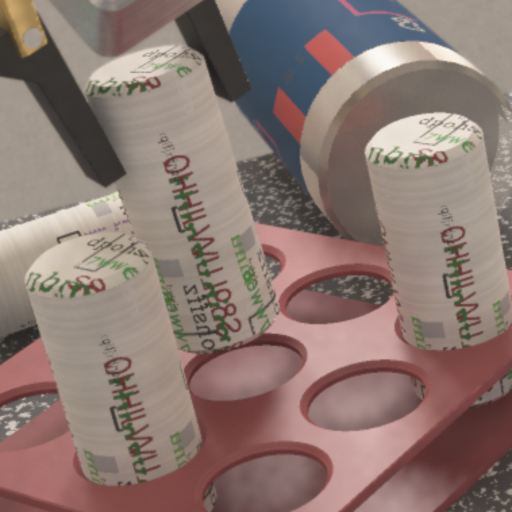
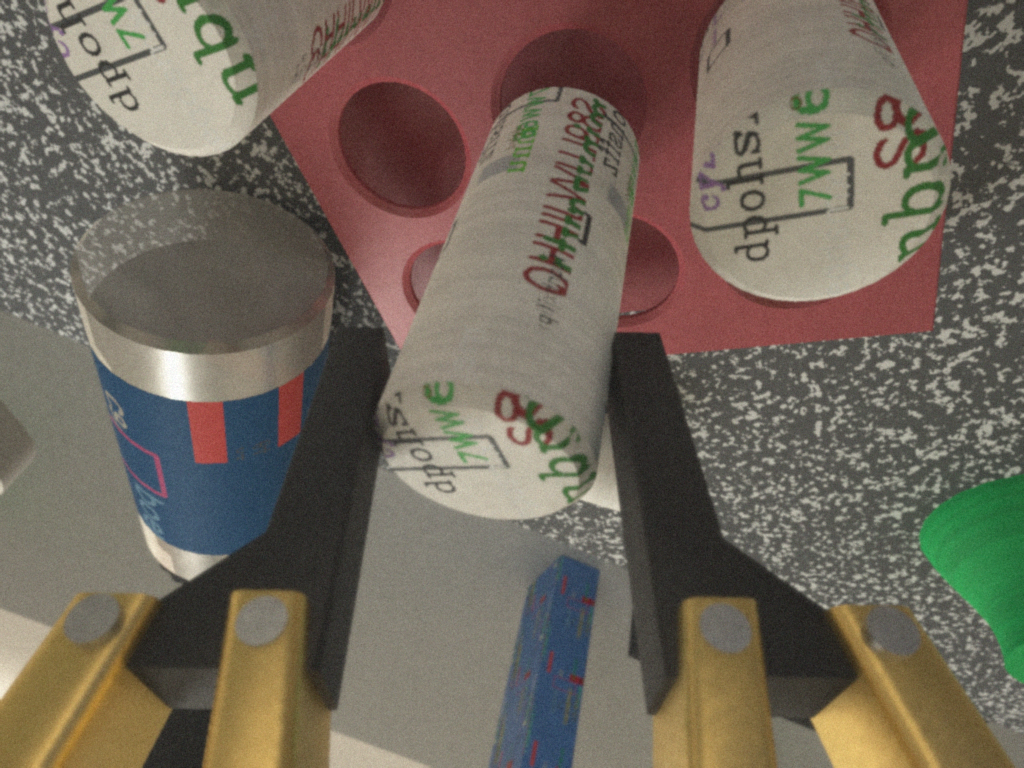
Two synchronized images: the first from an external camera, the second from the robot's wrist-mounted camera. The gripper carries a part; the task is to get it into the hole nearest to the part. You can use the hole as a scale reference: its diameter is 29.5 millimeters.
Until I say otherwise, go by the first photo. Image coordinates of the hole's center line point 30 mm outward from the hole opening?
(218, 262)
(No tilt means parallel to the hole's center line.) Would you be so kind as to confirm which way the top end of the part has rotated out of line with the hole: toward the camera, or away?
Away
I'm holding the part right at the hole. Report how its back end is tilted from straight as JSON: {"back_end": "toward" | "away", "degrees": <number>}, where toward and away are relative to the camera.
{"back_end": "away", "degrees": 4}
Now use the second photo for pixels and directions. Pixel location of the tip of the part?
(563, 156)
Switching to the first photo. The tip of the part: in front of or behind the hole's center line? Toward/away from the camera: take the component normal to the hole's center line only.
behind
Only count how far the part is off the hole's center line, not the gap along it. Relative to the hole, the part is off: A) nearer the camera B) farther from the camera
B
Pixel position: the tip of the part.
(226, 329)
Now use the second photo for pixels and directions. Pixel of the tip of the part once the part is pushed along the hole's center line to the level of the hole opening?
(570, 134)
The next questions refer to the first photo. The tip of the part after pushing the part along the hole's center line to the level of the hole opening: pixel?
(234, 360)
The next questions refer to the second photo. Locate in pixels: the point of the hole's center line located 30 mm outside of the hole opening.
(542, 187)
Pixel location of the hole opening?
(570, 111)
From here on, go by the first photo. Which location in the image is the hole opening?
(244, 366)
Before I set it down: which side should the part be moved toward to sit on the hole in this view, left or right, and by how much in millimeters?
Right, 2 millimeters
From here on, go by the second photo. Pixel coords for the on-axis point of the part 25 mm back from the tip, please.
(541, 237)
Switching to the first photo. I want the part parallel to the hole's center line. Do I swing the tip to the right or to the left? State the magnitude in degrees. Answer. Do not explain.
3° left
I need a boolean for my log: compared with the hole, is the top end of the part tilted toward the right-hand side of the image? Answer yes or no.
no
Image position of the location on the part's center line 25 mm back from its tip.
(197, 241)
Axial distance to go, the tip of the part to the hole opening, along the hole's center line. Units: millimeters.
9 mm
